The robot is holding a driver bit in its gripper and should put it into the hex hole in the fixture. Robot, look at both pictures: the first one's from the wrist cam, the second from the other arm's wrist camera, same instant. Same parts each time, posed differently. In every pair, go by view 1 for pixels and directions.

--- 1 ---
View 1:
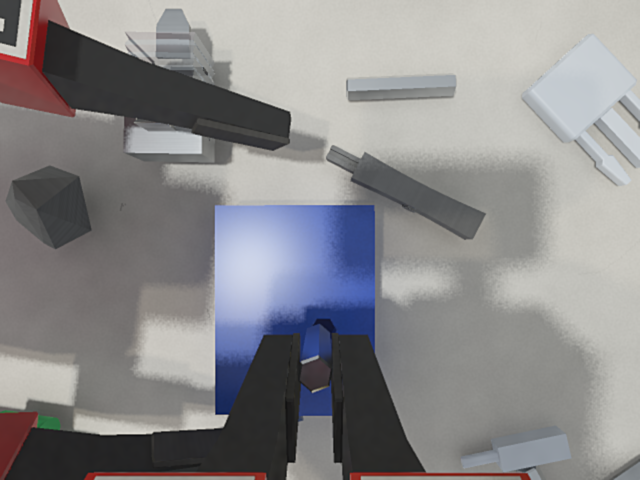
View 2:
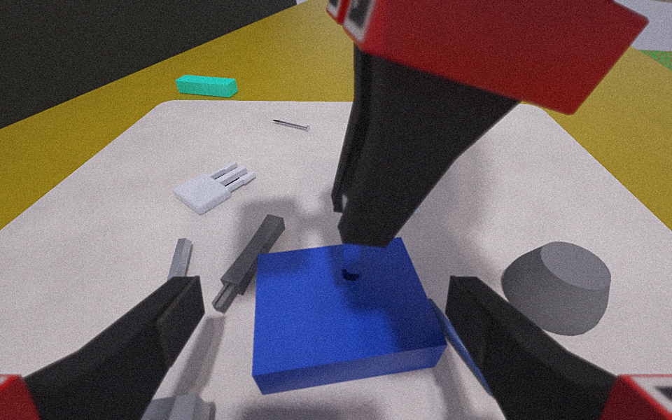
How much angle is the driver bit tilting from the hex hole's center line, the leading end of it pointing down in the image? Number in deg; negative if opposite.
1
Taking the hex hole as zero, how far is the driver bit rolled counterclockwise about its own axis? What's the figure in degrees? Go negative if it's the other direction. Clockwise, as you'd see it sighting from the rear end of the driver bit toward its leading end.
20

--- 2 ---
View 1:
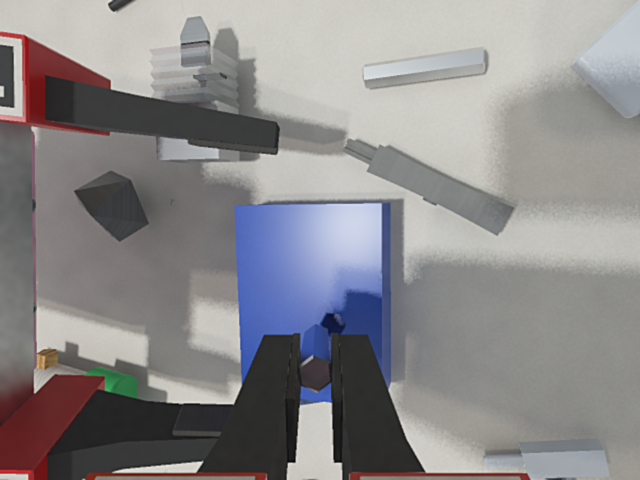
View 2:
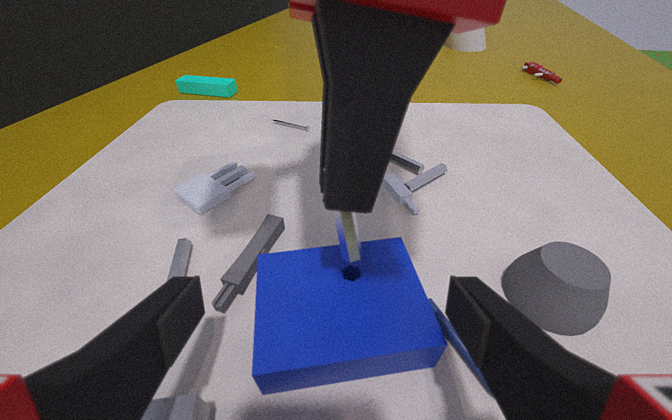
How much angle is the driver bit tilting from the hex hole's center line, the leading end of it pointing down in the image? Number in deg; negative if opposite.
8
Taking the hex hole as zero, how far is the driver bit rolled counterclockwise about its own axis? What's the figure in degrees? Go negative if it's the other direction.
-23

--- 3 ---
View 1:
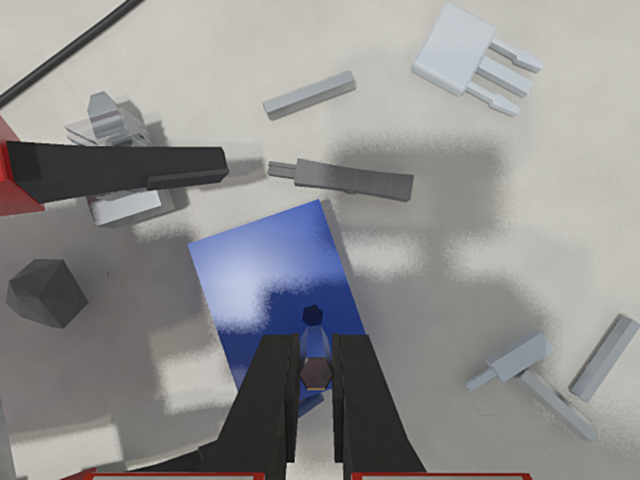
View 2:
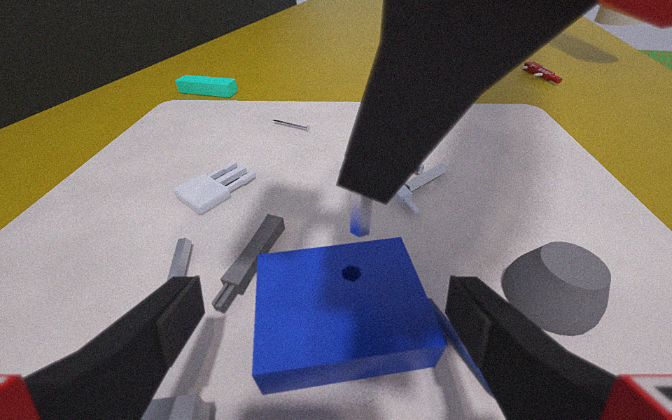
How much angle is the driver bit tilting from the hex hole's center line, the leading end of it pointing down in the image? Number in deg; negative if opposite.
0
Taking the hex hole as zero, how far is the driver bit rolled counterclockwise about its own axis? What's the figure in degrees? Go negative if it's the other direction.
-19

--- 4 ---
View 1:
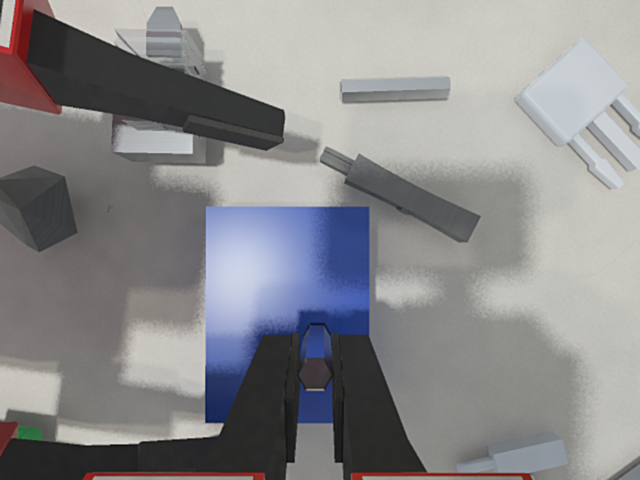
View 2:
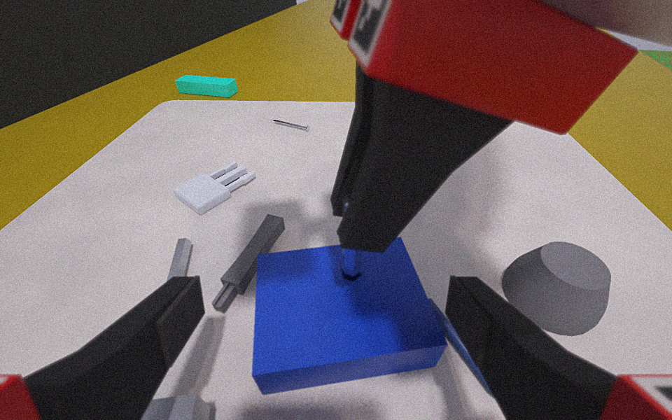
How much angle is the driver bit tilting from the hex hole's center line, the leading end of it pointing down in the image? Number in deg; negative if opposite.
0
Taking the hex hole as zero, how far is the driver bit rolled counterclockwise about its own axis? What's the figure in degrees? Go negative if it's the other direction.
0

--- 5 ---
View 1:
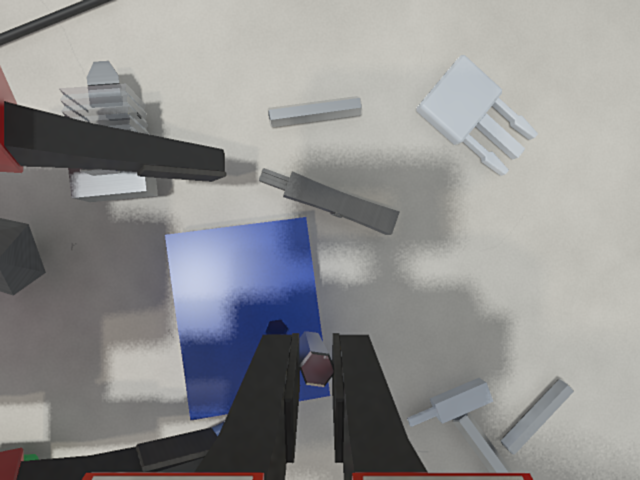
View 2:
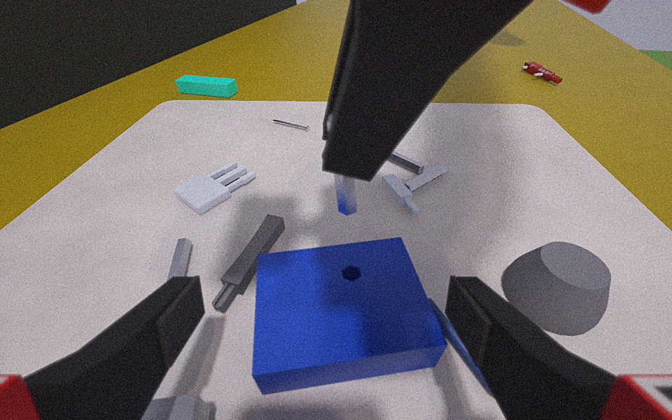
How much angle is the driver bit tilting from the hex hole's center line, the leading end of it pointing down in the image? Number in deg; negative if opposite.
5
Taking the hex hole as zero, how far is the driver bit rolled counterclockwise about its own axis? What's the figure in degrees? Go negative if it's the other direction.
-17

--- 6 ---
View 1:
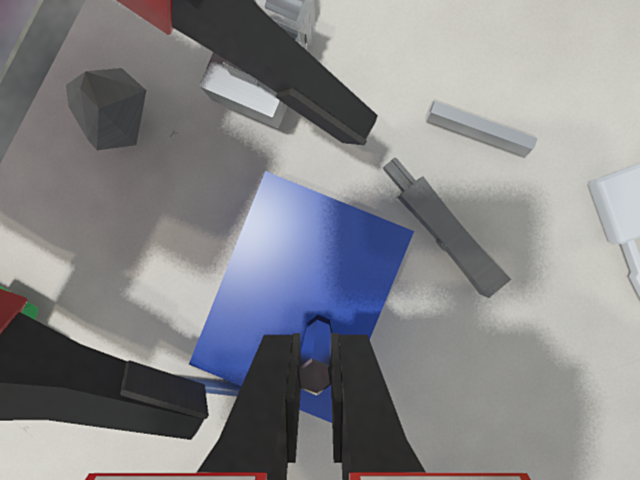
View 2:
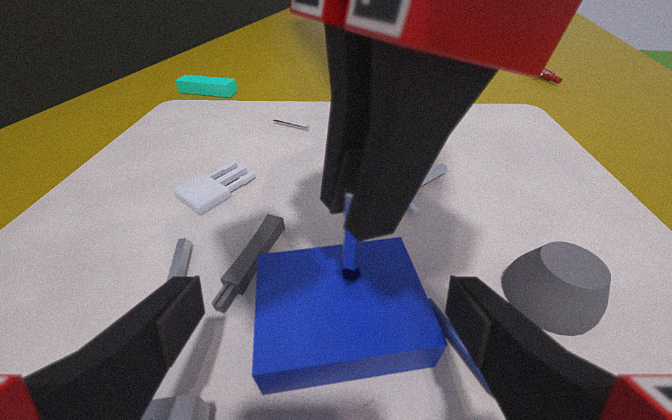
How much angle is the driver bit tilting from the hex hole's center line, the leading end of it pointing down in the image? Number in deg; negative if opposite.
0
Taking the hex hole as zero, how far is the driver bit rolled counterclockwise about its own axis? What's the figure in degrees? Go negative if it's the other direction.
0
